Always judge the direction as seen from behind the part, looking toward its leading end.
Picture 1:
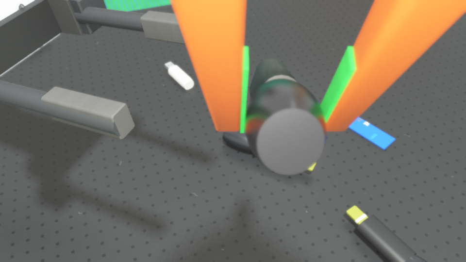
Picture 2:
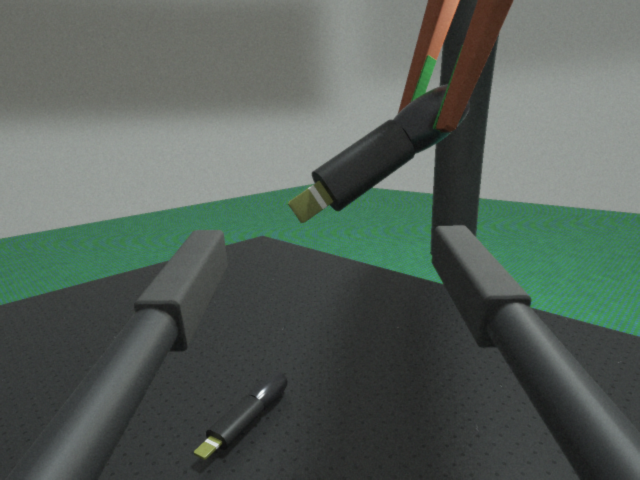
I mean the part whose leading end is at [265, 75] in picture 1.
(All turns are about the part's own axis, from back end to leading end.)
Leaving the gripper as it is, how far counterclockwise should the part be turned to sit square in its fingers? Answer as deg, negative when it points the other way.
18
